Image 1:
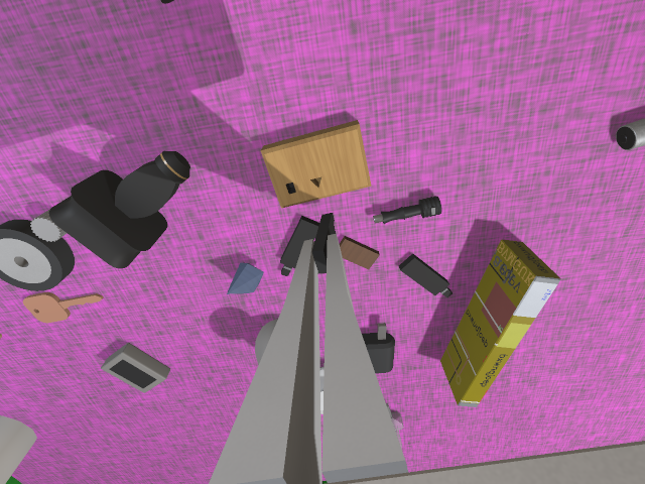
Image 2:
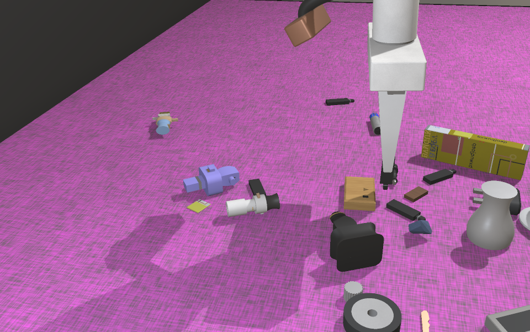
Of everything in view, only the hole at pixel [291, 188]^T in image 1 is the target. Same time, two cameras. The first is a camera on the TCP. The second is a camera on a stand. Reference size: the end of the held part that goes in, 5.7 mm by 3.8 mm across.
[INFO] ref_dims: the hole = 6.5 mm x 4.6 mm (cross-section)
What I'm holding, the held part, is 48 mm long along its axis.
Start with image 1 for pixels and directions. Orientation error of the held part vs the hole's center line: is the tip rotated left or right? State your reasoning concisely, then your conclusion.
Tip at (330, 215)
30 mm back along its center line: (324, 242)
If it were straight, that would be at (332, 241)
The difference has a component of 7.6 px left
At about 1.87 px/mm, that's 7.6 / 1.87 = 4.1 mm
Its back end leans asin(4.1 / 30) = 8° that way, so its tip points right
So: right

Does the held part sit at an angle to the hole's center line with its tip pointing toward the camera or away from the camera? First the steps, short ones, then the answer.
Tip at (330, 215)
30 mm back along its center line: (324, 242)
If it were straight, that would be at (332, 241)
The difference has a component of 2.4 px away from the camera
At about 1.61 px/mm, that's 2.4 / 1.61 = 1.5 mm
Its back end leans asin(1.5 / 30) = 3° that way, so its tip points toward the camera
So: toward

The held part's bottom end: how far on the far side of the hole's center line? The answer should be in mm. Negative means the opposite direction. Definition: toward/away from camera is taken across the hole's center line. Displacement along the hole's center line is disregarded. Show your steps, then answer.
Image 1: tip at (330, 215), hole at (291, 188)
Image 2: tip at (385, 189), hole at (365, 196)
Let g be the gap along the axis, d the offset away from image 1's camera, and s the offset to the right in image 1
s ≈ 24.6 mm
In image 1 it looks 11.2 mm out along the axis: 0.38 g + 0.91 d - 0.16 s = 11.2
In image 2 it looks 10.8 mm out along the axis: 0.84 g - 0.14 d + 0.52 s = 10.8
Solving: g = 0.4 mm, d = 16.5 mm
So: 16.5

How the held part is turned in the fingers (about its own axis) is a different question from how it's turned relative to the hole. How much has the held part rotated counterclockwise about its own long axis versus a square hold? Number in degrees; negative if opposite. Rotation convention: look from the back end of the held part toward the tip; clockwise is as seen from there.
-3
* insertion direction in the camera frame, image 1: [-0.01, -0.52, 0.86]
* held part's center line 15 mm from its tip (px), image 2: (386, 179)
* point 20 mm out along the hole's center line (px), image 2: (366, 181)
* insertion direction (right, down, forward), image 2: [0.03, 0.87, 0.50]
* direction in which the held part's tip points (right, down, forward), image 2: [0.05, 0.79, 0.61]
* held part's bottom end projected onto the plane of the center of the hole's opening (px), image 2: (385, 189)
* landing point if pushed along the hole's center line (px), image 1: (330, 215)

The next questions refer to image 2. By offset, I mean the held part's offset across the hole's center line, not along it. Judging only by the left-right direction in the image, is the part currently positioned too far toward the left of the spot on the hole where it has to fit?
No
